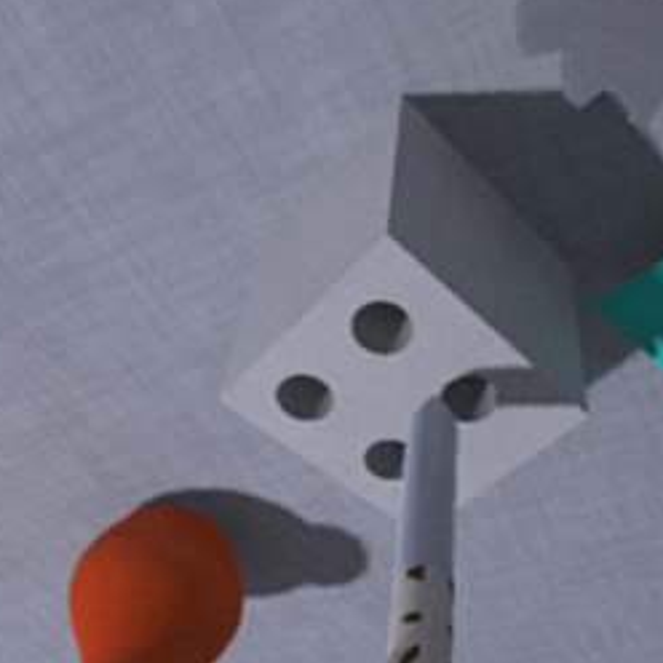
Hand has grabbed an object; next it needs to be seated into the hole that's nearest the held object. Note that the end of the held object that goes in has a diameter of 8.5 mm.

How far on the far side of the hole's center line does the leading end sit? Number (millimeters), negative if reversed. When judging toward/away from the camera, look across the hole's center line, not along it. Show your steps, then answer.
Leading end at (434, 399), hole at (469, 399)
Gap along the axis ≈ 3.1 mm
Pushed straight in, it lands at (435, 388)
Its miss has a component of 10.8 px towards the camera
Scale that way ≈ 4.55 px/mm
Offset = 10.8 / 4.55 = 2.4 mm
So: -2.4
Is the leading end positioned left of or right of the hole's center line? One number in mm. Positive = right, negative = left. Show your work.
Leading end at (434, 399), hole at (469, 399)
Gap along the axis ≈ 3.1 mm
Pushed straight in, it lands at (435, 388)
Its miss has a component of 34.0 px left
Scale that way ≈ 5.65 px/mm
Offset = 34.0 / 5.65 = 6.0 mm
So: -6.0
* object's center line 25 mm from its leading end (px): (429, 497)
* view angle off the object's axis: 37 degrees
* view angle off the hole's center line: 38 degrees
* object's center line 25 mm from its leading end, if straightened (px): (431, 501)
